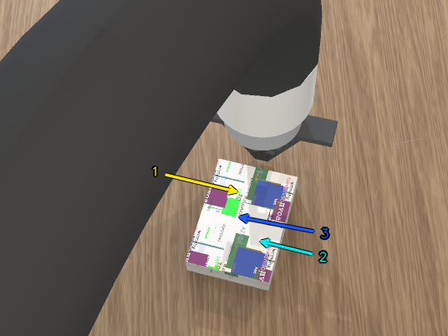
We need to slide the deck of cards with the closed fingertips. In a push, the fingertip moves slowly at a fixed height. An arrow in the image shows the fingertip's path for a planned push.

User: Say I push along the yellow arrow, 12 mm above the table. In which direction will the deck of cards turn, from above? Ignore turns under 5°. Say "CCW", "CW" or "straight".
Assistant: CW

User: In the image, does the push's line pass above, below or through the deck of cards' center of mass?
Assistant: Above it

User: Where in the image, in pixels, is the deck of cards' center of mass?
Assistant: (242, 223)

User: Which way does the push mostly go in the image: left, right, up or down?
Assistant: right

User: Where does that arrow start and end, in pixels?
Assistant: From (166, 174) to (235, 191)
